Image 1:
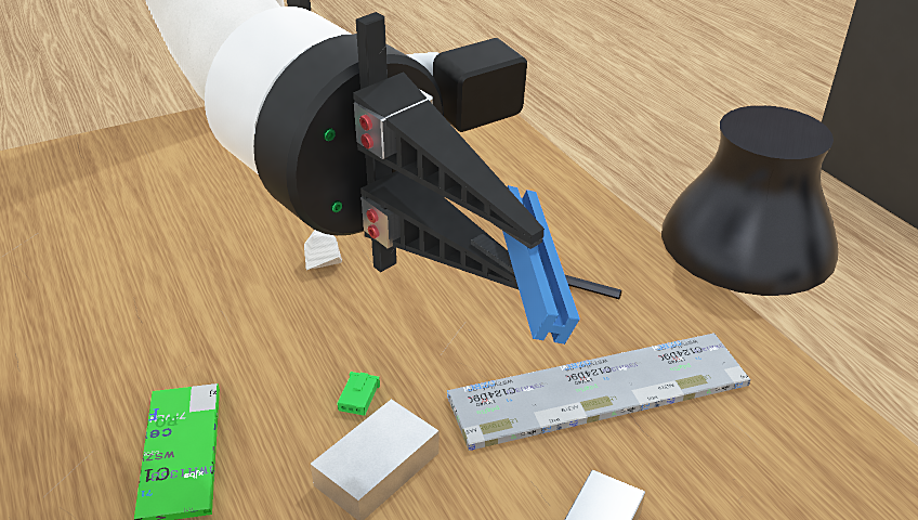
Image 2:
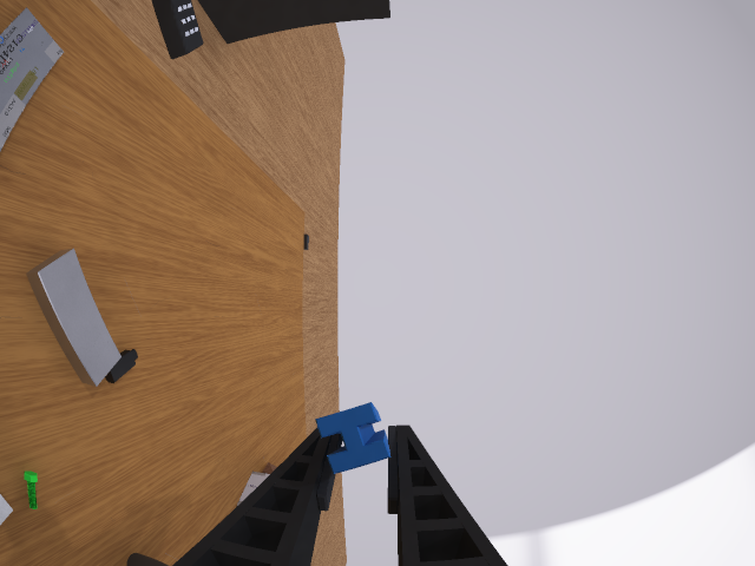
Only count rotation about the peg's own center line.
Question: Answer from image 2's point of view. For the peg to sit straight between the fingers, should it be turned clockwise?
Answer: yes
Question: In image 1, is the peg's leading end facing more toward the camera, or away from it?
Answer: toward
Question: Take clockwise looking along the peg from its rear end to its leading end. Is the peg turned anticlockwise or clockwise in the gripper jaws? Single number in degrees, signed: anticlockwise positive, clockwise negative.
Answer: 19.9
